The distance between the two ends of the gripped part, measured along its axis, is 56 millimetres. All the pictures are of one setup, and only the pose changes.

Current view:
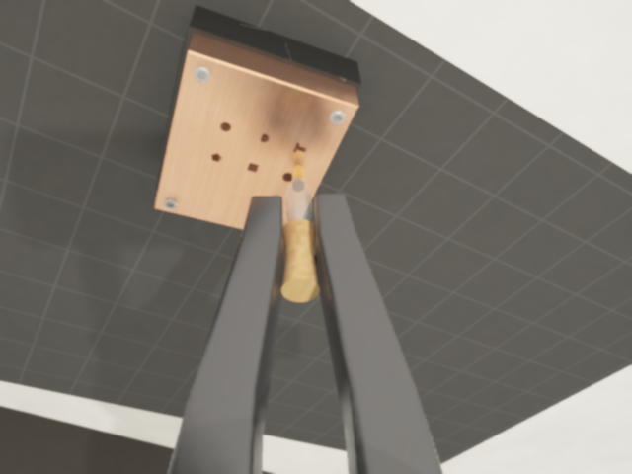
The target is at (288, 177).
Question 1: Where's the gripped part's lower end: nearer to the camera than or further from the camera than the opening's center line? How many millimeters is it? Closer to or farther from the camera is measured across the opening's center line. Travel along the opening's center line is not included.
5 mm nearer

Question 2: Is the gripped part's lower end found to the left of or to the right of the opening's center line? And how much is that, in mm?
4 mm right

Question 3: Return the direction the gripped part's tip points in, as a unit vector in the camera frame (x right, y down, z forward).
[-0.04, -0.72, 0.70]

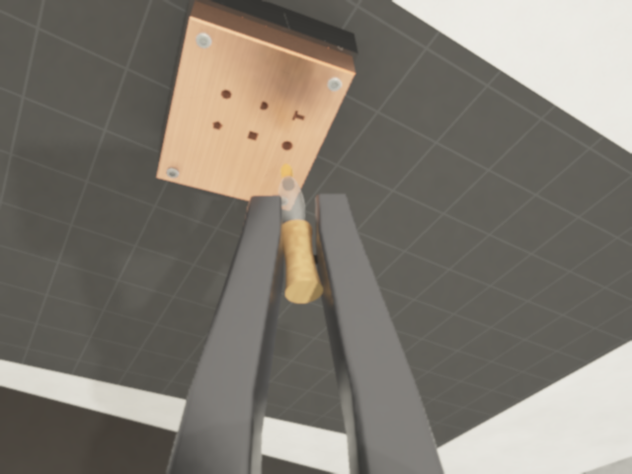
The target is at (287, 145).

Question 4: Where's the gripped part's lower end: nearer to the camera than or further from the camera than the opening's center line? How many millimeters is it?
1 mm nearer

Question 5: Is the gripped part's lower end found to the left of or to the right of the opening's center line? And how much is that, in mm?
0 mm

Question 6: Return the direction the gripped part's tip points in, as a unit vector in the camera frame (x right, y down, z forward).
[-0.13, -0.73, 0.67]

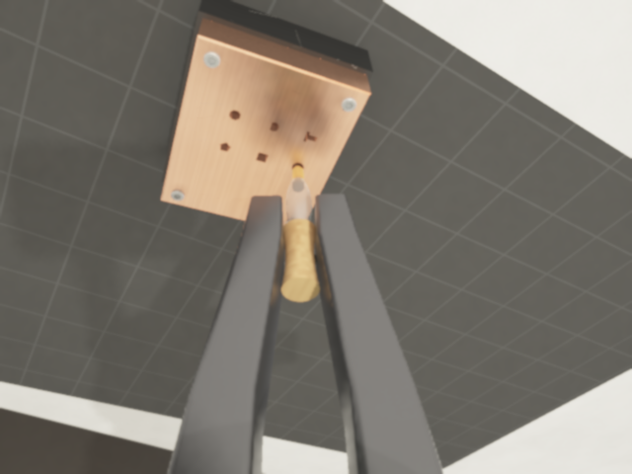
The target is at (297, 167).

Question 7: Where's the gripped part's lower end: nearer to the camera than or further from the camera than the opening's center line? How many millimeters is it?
0 mm

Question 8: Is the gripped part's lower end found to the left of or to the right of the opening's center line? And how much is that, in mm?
0 mm

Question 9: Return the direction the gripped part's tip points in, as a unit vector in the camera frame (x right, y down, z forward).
[-0.04, -0.71, 0.70]
